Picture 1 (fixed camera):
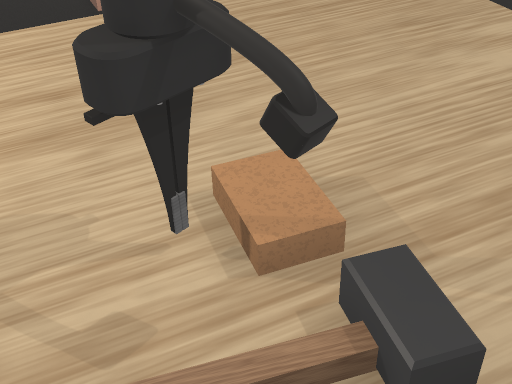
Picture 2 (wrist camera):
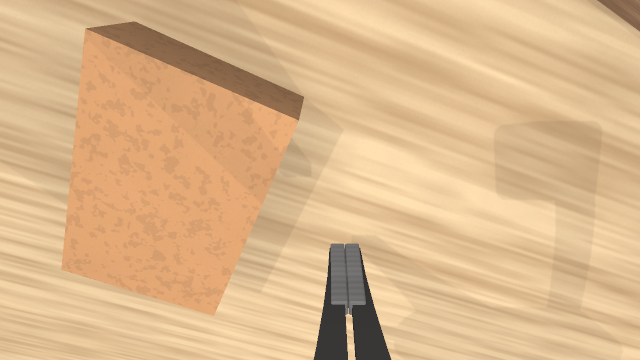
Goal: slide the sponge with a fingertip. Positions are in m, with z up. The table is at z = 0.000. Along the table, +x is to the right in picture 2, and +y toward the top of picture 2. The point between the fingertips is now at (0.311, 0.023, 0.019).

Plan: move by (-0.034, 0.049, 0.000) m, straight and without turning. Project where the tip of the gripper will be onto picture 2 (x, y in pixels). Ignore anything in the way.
(260, 148)

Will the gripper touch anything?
Yes.

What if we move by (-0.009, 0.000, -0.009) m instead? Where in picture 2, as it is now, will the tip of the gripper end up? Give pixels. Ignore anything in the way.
(324, 235)

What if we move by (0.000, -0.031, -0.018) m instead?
(341, 272)

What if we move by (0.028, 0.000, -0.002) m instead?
(406, 247)

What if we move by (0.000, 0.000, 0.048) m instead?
(351, 346)
